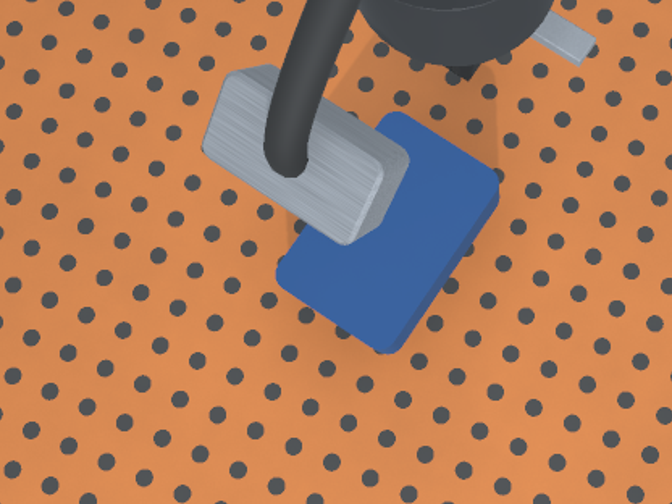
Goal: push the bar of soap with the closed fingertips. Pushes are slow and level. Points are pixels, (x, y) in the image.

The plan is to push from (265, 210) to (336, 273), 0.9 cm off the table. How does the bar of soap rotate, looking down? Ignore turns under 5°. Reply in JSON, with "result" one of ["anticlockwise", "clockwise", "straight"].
{"result": "anticlockwise"}
